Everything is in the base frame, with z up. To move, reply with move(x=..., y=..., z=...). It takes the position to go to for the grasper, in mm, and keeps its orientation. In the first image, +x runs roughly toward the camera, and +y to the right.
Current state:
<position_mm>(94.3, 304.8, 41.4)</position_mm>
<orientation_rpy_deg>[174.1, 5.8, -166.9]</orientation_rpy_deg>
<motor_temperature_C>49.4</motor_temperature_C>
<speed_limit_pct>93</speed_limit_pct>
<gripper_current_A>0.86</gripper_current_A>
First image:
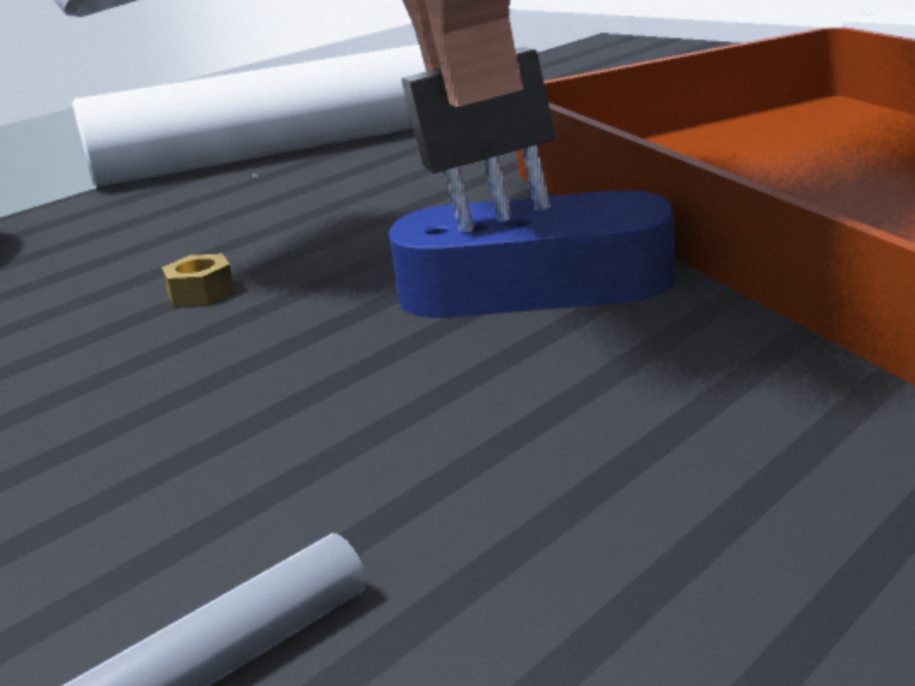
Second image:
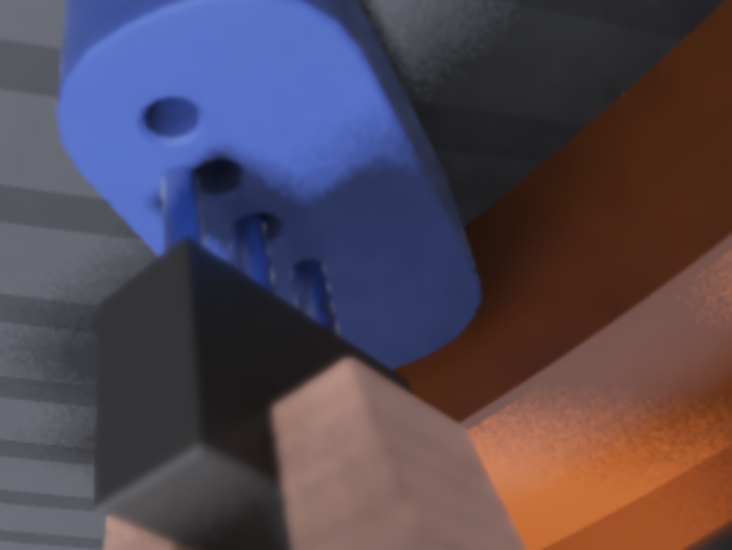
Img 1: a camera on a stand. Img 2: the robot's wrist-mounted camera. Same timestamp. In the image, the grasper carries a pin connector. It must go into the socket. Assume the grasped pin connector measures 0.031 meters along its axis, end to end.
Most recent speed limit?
93%
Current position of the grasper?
(94.3, 304.8, 41.4)
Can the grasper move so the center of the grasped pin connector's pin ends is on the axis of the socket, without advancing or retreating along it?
move(x=93.8, y=299.2, z=41.4)
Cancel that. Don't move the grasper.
move(x=94.3, y=304.8, z=41.4)
